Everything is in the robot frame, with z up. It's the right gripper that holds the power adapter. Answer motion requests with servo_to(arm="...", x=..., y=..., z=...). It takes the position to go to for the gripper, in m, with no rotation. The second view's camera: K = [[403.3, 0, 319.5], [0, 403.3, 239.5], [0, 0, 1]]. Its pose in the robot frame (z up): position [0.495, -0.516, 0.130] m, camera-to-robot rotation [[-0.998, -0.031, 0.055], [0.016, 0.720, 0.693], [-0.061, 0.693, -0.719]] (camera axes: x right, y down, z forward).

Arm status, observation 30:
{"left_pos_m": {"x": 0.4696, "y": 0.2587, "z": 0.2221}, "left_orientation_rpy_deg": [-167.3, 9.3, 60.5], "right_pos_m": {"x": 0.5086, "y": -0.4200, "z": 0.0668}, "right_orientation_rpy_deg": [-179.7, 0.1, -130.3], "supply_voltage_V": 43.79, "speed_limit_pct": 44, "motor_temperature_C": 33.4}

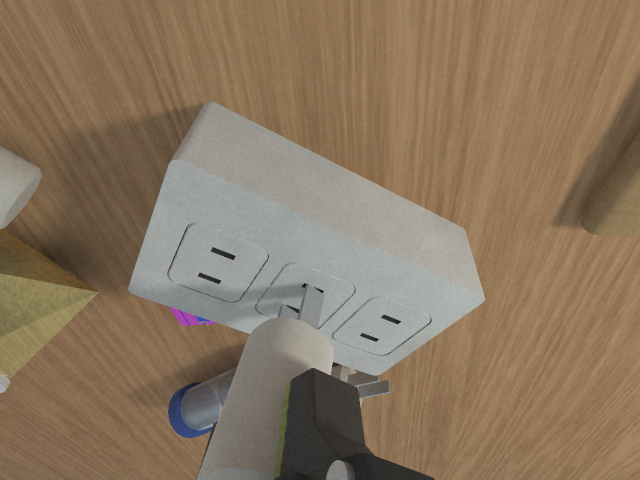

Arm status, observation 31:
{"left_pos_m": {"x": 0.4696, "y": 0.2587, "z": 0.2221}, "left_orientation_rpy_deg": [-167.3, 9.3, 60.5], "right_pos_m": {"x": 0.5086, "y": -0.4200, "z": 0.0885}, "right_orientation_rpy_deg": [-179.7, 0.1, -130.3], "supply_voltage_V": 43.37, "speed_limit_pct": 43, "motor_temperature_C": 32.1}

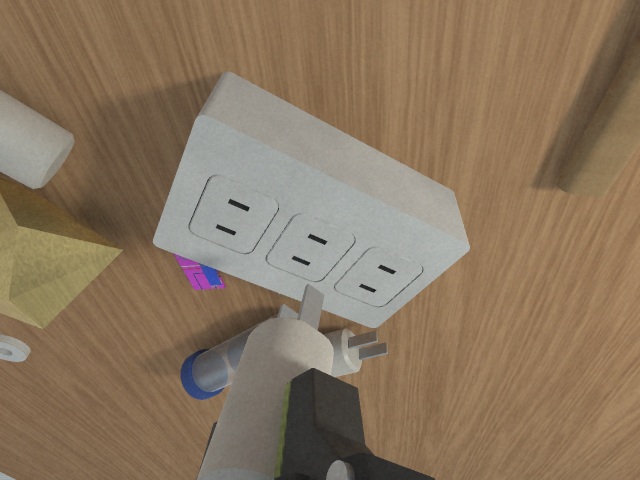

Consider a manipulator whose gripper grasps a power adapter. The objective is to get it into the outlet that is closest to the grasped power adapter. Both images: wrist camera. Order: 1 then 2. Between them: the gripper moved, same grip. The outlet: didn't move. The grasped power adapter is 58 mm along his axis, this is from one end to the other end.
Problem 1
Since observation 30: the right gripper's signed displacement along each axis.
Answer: {"x": 0.0000, "y": 0.0000, "z": 0.0217}

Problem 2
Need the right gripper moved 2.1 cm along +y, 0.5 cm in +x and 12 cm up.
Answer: servo_to(arm="right", x=0.5136, y=-0.3990, z=0.2085)
